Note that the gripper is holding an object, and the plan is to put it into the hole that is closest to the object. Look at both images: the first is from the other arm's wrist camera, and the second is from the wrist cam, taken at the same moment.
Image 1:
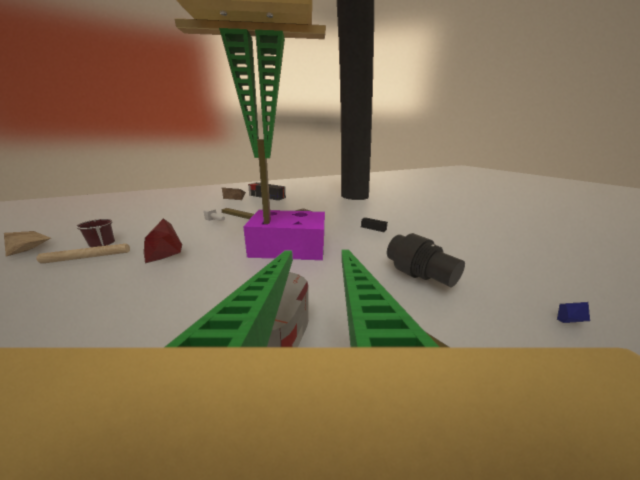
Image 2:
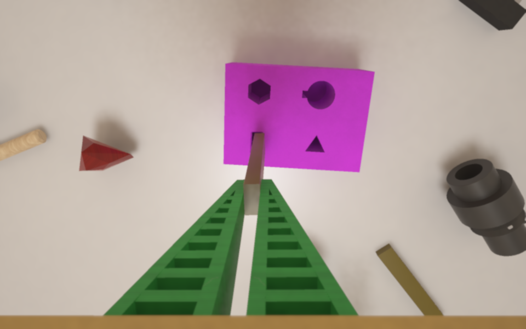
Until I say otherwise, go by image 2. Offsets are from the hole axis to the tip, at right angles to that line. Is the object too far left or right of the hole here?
right
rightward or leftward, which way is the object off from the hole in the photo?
rightward
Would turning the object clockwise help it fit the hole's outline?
Yes.
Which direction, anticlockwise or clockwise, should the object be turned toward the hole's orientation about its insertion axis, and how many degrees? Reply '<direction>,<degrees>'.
clockwise,4.8
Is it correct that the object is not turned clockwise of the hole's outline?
Yes
